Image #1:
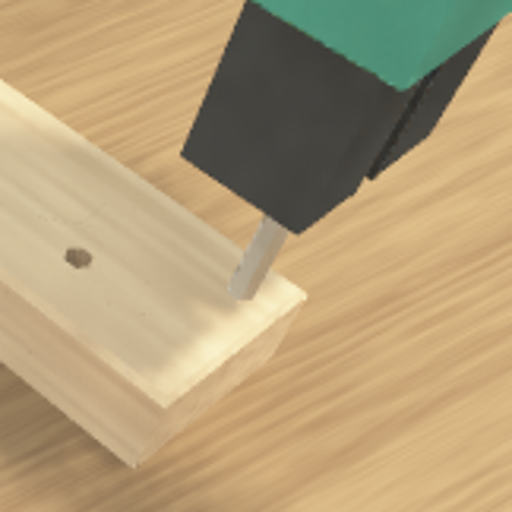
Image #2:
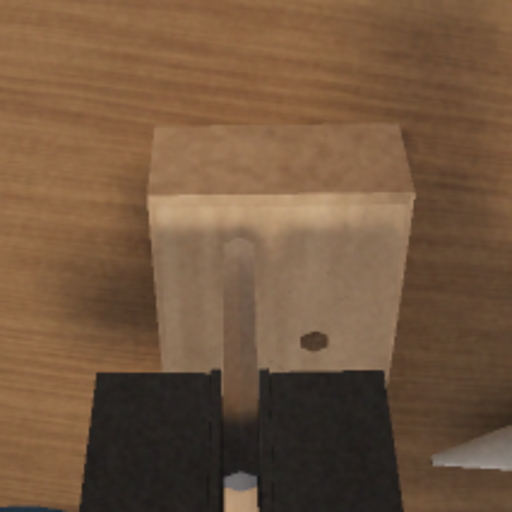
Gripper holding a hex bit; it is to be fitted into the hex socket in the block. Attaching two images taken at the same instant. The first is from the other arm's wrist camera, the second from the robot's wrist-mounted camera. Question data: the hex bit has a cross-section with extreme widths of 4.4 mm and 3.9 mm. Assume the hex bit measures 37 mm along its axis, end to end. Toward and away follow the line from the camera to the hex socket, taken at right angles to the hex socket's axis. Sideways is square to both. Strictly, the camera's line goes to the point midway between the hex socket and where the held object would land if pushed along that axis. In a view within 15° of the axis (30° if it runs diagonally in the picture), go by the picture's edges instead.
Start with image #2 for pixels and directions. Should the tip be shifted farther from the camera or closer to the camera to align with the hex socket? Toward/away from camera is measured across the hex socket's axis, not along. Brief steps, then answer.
Image #2: tip at (239, 248), hex socket at (314, 341)
Image #1: tip at (240, 292), hex socket at (78, 257)
Let g be the gap along the axis, d the offset away from image #2's camera, and s the offset to the right in image #2
s ≈ -9.8 mm
In image #2 it looks -13.0 mm out along the axis: 0.74 g + 0.67 d + 0.03 s = -13.0
In image #1 it looks 24.3 mm across the axis (right is positive): -0.92 d - 0.39 s = 24.3
Solving: g = 3.0 mm, d = -22.3 mm
Answer: farther
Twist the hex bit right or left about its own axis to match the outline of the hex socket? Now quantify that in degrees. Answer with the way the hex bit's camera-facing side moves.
0 degrees
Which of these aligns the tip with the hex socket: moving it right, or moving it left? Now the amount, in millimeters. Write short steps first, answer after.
Tip at (239, 248), hex socket at (314, 341)
Gap along the axis ≈ 2.9 mm
Pushed straight in, it lands at (239, 233)
Its miss has a component of 69.9 px left
Scale that way ≈ 7.12 px/mm
Offset = 69.9 / 7.12 = 9.8 mm
Answer: 9.8 mm right
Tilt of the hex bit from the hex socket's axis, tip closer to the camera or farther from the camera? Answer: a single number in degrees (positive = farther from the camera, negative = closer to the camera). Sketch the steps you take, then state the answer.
If it were straight, the hex bit would be seen about 42° from end-on
It's seen about 42° from end-on
Its tail end leans 42 - 42 = 0°
Answer: 0
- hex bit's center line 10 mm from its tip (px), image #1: (264, 246)
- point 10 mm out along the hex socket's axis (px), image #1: (95, 212)
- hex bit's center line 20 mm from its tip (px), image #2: (240, 363)
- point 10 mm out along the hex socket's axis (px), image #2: (318, 393)
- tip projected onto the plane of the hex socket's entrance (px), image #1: (233, 304)
